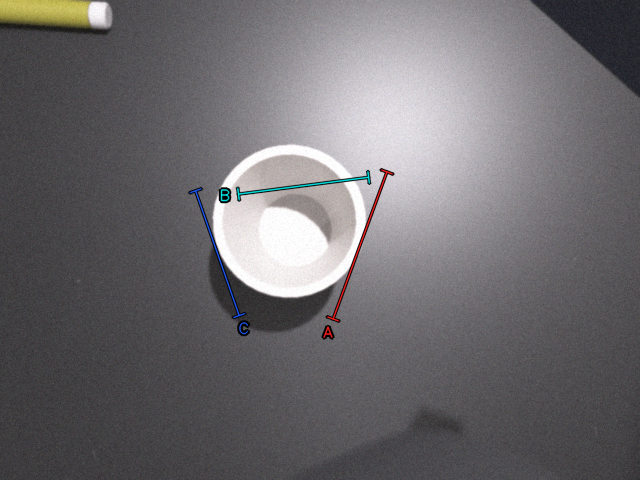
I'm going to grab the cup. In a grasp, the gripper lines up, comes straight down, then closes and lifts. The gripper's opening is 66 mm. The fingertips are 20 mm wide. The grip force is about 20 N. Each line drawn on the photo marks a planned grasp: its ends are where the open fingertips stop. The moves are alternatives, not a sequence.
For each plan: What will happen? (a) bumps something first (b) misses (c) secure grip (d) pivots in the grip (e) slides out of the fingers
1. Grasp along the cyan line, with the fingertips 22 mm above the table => a
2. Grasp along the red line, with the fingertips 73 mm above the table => b
